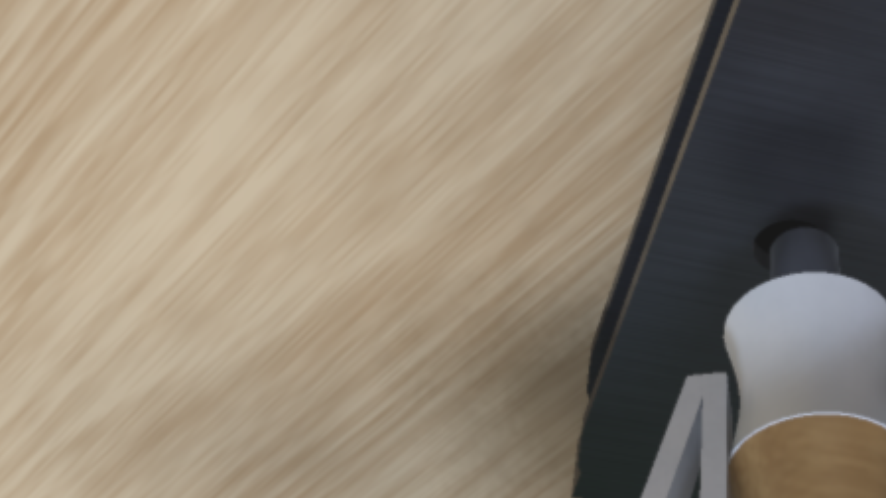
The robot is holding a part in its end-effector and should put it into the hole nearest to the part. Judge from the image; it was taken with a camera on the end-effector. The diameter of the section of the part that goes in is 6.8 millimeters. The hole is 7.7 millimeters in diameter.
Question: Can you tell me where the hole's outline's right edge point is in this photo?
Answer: (828, 245)
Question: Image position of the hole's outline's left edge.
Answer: (752, 250)
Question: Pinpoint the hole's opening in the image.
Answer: (790, 247)
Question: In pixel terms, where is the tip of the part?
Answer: (803, 251)
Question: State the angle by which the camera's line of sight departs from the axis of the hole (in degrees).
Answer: 46 degrees
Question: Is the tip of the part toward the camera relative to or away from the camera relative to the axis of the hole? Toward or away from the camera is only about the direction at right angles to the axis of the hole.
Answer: toward
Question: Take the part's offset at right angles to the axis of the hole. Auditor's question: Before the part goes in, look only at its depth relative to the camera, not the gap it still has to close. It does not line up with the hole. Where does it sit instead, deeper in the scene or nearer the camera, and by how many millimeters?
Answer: Nearer the camera, 1 mm
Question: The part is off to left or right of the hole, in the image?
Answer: Right
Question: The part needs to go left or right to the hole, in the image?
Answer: Left
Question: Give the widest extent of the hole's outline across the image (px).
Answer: 76 px
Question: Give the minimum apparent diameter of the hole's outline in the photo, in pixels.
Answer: 54 px
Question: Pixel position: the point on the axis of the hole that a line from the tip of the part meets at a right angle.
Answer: (791, 260)
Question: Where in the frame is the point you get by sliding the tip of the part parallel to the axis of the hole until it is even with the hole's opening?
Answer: (803, 238)
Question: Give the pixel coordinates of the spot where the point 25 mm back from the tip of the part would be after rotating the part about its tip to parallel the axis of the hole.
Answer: (820, 479)
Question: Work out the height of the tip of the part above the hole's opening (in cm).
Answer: 0.2 cm
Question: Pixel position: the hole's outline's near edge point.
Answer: (788, 220)
